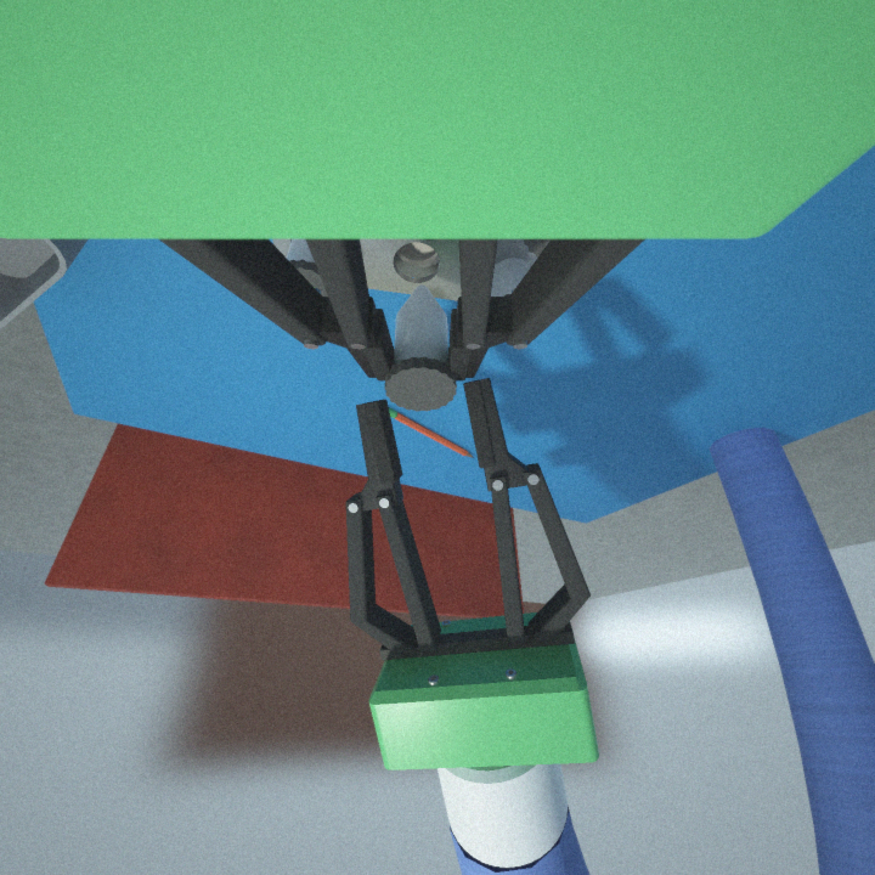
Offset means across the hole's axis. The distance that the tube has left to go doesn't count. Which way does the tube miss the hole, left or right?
right

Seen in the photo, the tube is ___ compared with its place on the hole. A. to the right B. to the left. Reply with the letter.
A

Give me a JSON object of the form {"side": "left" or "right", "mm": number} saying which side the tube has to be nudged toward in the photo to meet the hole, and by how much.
{"side": "left", "mm": 3.0}

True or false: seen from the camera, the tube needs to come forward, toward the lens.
False

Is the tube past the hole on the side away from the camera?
No
